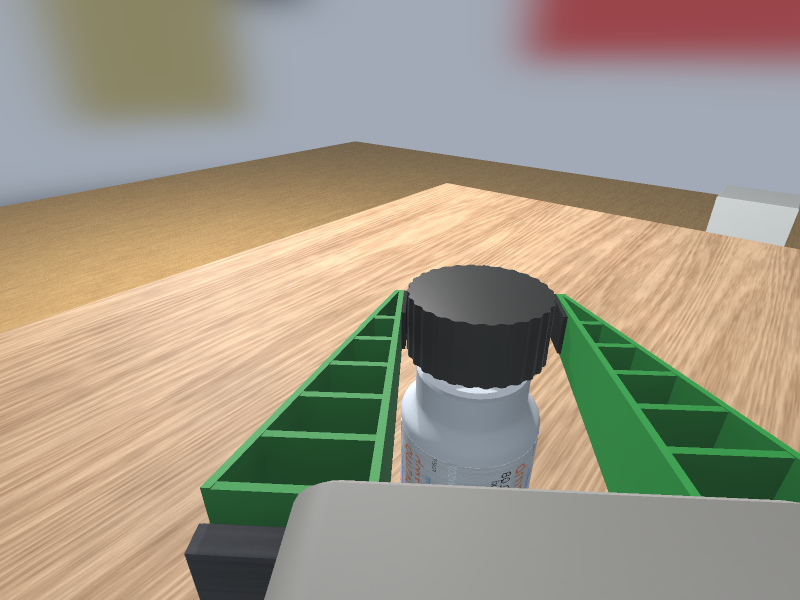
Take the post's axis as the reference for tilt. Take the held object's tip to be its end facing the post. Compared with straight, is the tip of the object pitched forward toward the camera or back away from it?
The tip is pitched forward toward the camera.

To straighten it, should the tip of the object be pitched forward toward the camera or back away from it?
The tip should be pitched back away from the camera.

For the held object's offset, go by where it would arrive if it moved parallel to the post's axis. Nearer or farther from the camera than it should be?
nearer
